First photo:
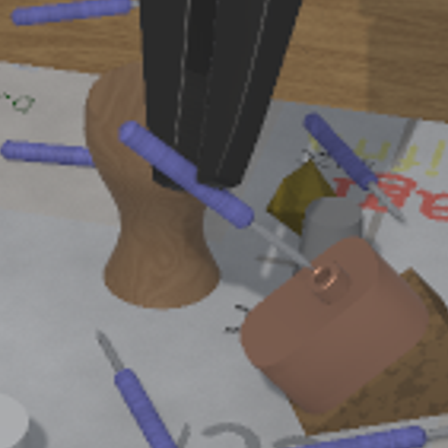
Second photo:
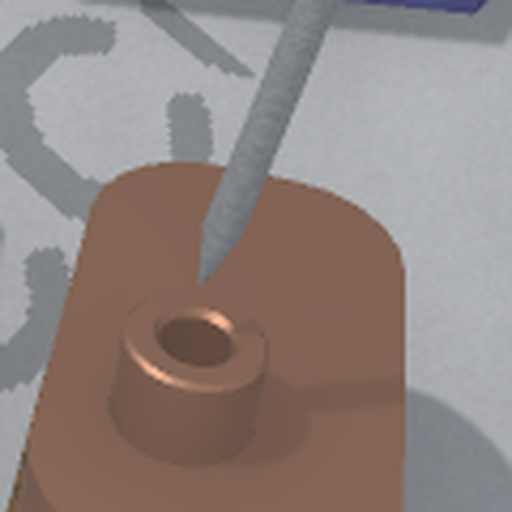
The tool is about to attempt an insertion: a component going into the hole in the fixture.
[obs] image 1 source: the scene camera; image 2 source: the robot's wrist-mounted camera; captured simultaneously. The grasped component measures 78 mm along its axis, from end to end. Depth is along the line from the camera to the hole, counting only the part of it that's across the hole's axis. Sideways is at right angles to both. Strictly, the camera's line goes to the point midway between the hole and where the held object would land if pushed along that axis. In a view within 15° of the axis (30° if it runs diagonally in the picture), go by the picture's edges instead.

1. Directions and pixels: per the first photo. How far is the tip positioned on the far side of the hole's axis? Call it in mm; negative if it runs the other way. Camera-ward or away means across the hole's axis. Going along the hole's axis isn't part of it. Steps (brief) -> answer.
The first photo: tip at (312, 268), hole at (321, 275)
The second photo: tip at (201, 282), hole at (197, 336)
Let g be the gap along the axis, d the offset away from the first photo's camera, and s the offset downward in the first photo
s ≈ 0.6 mm
In the first photo it looks 3.4 mm out along the axis: 0.78 g + 0.62 d = 3.4
In the second photo it looks -0.5 mm across the axis (right is positive): 0.98 d - 0.21 s = -0.5
Solving: g = 4.7 mm, d = -0.4 mm
So: -0.4
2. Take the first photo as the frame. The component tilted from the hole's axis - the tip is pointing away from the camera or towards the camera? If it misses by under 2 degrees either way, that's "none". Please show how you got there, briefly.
If it were straight, the component would be seen about 52° from end-on
It's seen about 64° from end-on
Its back end leans 64 - 52 = 12° away from the camera, so its tip points towards the camera
So: Towards
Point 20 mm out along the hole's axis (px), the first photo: (285, 239)
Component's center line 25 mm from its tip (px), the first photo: (253, 224)
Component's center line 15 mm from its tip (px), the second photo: (270, 114)
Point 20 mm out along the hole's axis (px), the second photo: (240, 120)
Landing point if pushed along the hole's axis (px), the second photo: (191, 331)
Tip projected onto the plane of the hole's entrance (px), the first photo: (320, 277)
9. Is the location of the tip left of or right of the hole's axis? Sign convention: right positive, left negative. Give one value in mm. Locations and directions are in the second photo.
-0.5
